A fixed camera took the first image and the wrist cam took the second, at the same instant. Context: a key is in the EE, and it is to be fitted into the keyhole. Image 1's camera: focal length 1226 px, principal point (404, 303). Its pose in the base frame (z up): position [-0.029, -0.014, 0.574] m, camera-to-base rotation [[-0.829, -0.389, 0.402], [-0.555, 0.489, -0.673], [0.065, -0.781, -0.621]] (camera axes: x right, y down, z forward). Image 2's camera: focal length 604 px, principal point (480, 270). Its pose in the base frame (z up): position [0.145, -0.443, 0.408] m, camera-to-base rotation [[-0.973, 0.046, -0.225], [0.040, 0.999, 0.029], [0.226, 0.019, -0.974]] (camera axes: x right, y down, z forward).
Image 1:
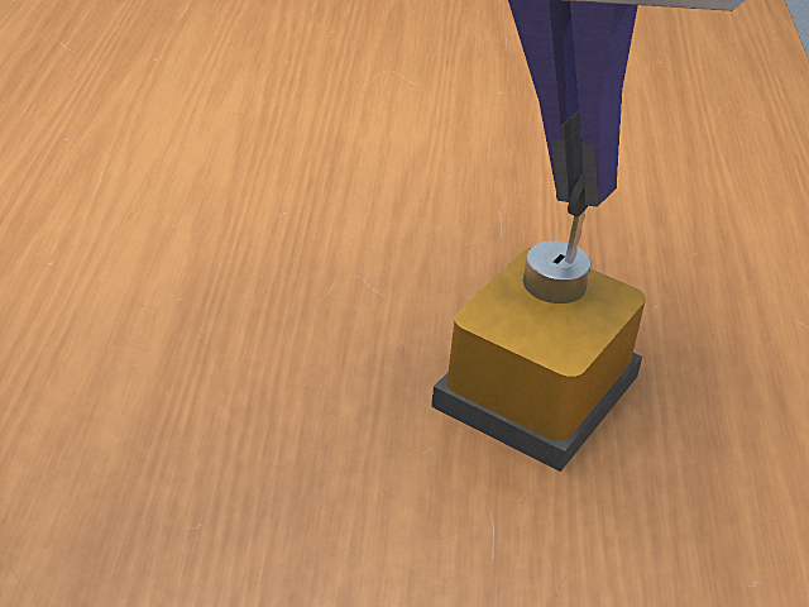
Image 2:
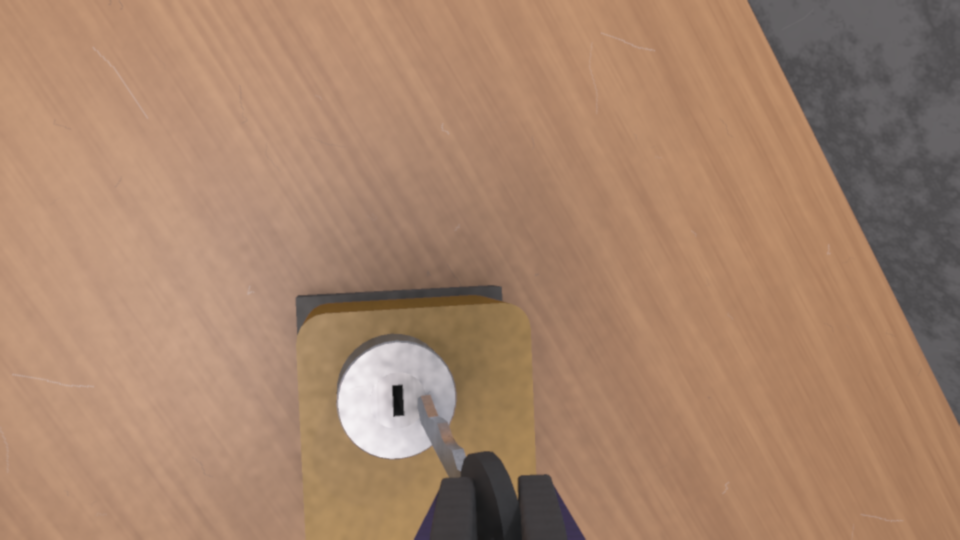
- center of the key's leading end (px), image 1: (570, 261)
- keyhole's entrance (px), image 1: (559, 259)
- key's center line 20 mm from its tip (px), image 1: (576, 230)
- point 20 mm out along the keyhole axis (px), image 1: (566, 220)
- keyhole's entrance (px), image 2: (398, 400)
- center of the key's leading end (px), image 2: (422, 402)
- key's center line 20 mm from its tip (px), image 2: (447, 446)
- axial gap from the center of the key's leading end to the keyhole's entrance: 2 mm
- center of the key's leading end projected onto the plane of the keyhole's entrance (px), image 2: (421, 400)
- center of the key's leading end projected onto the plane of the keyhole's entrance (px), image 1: (569, 264)
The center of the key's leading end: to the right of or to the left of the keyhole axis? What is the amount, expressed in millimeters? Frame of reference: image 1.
5 mm right
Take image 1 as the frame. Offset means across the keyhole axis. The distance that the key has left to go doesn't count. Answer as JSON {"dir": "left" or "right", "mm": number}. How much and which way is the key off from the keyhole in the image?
{"dir": "right", "mm": 5}
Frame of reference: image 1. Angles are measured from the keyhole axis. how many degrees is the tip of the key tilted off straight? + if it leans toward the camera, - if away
-14°
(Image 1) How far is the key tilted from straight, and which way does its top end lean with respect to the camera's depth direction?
14 degrees, top end toward the camera
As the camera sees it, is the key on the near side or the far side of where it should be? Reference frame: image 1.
the near side
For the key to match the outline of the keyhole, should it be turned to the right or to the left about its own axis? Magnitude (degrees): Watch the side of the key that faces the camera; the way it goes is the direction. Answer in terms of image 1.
0°
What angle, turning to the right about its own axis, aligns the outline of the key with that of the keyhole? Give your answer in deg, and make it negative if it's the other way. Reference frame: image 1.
0
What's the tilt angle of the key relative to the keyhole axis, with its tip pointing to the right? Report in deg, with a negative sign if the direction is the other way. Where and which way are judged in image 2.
-7
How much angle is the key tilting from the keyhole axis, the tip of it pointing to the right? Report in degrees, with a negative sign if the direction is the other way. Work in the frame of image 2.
-7
